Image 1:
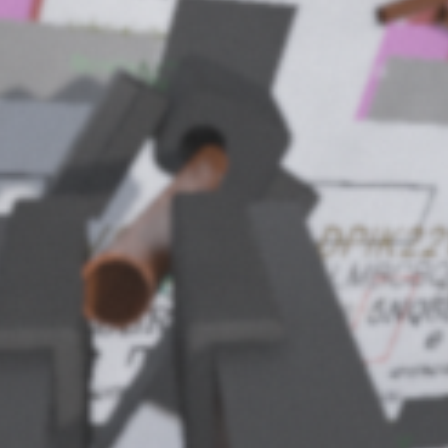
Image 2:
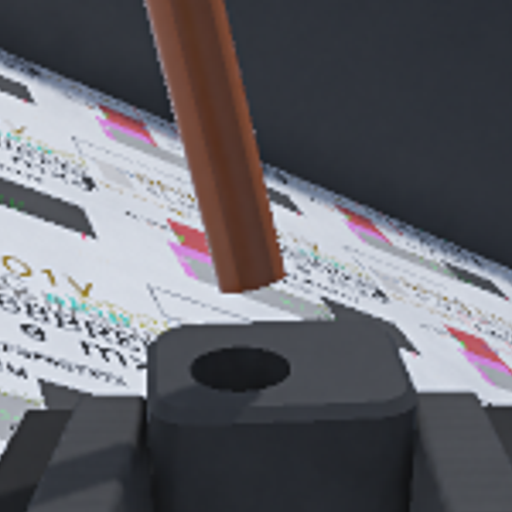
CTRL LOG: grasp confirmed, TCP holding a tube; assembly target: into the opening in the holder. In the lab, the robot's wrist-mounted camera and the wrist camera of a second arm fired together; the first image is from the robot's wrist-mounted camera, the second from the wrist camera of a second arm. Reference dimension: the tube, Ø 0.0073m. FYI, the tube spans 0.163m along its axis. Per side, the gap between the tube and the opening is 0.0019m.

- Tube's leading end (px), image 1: (211, 163)
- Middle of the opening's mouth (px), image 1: (202, 147)
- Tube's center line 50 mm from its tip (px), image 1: (196, 183)
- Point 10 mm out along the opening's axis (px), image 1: (205, 160)
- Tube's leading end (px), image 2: (252, 282)
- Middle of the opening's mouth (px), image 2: (240, 368)
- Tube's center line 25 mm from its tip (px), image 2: (192, 32)
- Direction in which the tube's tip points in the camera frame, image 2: [0.23, 0.89, 0.40]
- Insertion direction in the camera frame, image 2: [0.00, 0.85, 0.52]
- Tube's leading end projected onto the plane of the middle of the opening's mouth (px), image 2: (253, 367)
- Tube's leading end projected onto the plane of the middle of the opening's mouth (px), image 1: (208, 150)
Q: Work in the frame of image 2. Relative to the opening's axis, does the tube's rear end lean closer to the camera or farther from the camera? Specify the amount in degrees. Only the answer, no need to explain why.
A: Farther, 8°
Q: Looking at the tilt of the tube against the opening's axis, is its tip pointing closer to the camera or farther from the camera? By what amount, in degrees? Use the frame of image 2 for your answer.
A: Closer, 8°
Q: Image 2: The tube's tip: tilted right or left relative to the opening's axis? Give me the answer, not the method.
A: Right
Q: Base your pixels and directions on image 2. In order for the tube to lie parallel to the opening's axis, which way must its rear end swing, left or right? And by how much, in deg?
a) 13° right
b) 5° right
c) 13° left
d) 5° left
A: a
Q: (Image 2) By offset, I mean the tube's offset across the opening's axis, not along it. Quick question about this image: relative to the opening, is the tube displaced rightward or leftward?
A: It's displaced rightward.
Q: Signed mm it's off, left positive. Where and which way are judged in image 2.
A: -1.4 mm
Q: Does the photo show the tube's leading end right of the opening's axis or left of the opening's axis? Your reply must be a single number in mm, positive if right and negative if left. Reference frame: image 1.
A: 1.1
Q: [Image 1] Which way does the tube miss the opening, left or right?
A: right
